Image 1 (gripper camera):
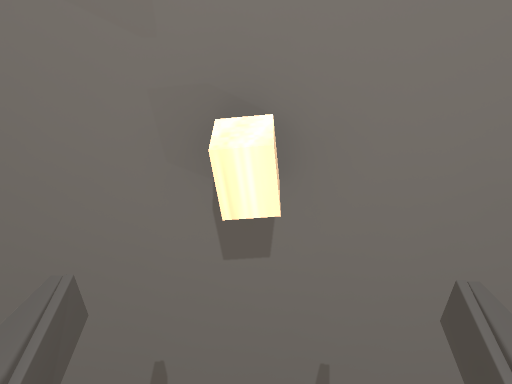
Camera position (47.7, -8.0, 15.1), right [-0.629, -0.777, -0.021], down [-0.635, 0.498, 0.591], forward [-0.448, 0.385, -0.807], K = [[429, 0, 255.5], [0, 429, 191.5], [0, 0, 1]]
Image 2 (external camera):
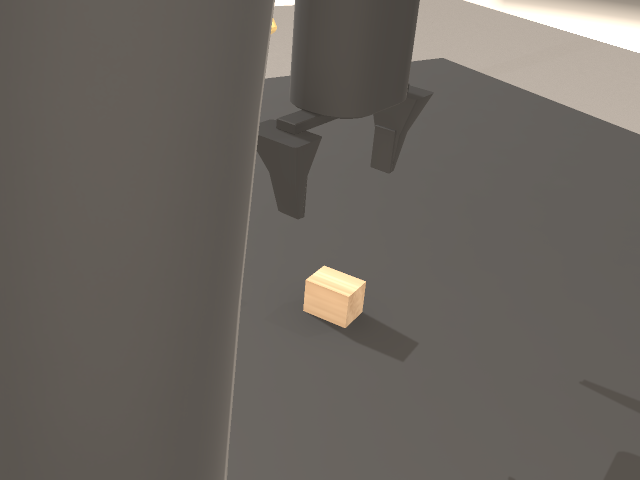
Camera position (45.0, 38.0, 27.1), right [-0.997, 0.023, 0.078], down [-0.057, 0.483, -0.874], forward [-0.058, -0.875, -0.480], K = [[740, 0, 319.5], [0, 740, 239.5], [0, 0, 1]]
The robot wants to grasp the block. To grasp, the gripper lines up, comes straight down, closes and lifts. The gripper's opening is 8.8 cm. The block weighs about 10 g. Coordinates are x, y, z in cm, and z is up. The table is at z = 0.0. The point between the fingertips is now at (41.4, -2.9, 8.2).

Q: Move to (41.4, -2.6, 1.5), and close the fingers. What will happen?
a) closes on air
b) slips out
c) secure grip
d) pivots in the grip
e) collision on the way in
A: c
